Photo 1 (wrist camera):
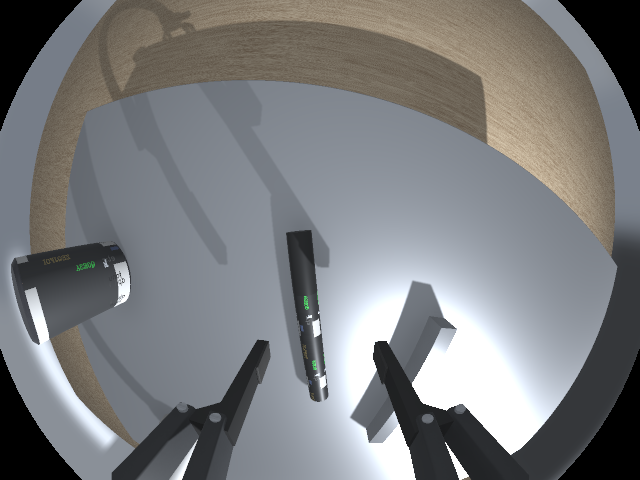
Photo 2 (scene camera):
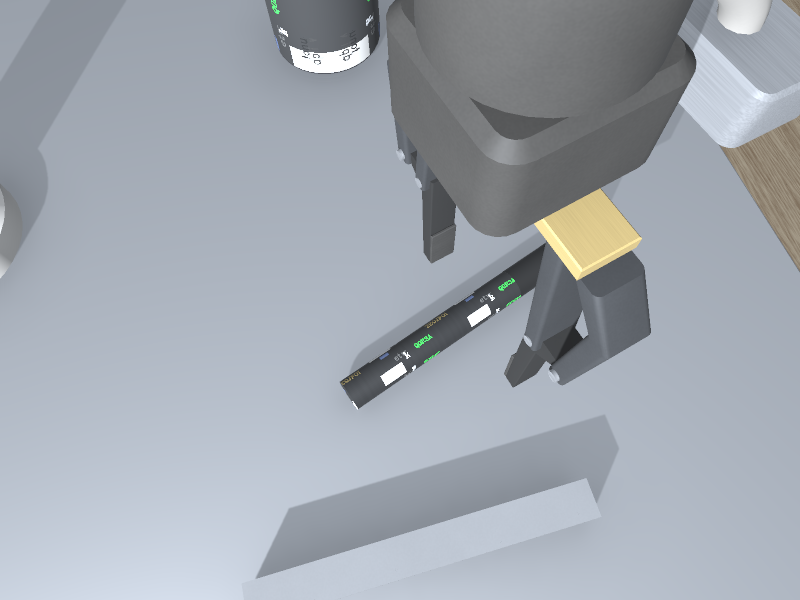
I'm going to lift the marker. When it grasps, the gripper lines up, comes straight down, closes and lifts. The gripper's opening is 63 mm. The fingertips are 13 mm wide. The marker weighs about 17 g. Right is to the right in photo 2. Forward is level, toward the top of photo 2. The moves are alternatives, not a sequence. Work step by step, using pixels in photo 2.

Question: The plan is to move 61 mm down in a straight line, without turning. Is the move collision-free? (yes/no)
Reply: Path of the gripper's tip: (477, 310) to (468, 352)
Height above the table: 34 mm to -28 mm
After 34 mm, a finger hits the table at (517, 383).
Answer: no

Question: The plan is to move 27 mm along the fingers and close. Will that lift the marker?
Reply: Open fingertips: (440, 281) and (507, 383)
Their height above the table: 7 mm
Way in: clear.
The fingers overlap it by 9 mm from their tips.
Width at the pads: 15 mm
Once gripped, the pads press on it head-on.
Weight: about 17 g
Center of mass: (464, 316), 0 mm horizontally from the middle of where it's gripped
The pads can hold that.
Answer: Yes.

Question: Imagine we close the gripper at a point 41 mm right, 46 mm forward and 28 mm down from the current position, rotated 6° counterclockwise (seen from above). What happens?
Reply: Open fingertips: (508, 208) and (586, 293)
Their height above the table: 6 mm
Way in: clear.
The fingers overlap it by 10 mm from their tips.
Width at the pads: 15 mm
Once gripped, the pads press on it head-on.
Weight: about 17 g
Center of mass: (464, 316), 59 mm horizontally from the middle of where it's gripped
The pads can hold that.
Answer: It's held firmly, and lifts cleanly.
